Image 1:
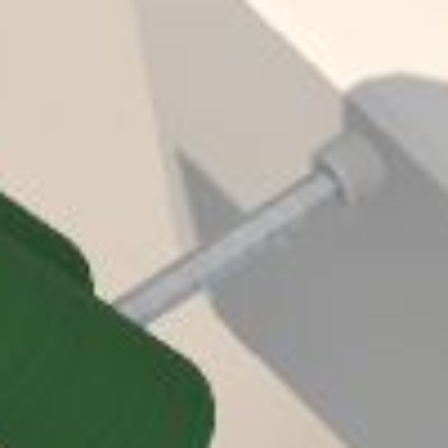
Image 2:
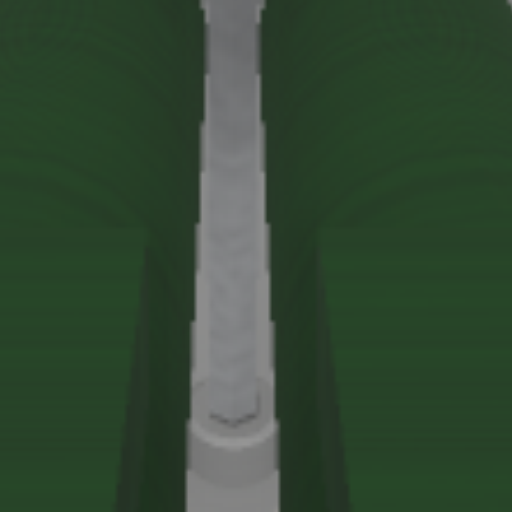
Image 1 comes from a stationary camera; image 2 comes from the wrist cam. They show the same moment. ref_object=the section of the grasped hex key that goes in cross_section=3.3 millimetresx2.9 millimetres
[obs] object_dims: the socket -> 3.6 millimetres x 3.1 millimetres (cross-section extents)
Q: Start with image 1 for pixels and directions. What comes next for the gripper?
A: It's lined up and straight, so guide it straight in.
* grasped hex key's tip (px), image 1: x=328, y=183
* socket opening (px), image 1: x=329, y=182
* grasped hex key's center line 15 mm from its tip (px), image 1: x=186, y=276
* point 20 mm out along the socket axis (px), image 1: x=139, y=306
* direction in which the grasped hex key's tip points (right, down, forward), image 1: [0.74, -0.53, 0.41]
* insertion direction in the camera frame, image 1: [0.74, -0.53, 0.41]
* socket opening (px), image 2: x=233, y=404
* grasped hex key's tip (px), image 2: x=232, y=403
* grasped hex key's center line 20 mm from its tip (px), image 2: x=232, y=160
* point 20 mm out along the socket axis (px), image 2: x=233, y=162
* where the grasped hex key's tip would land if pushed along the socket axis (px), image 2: x=232, y=405
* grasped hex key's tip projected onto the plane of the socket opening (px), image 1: x=330, y=182
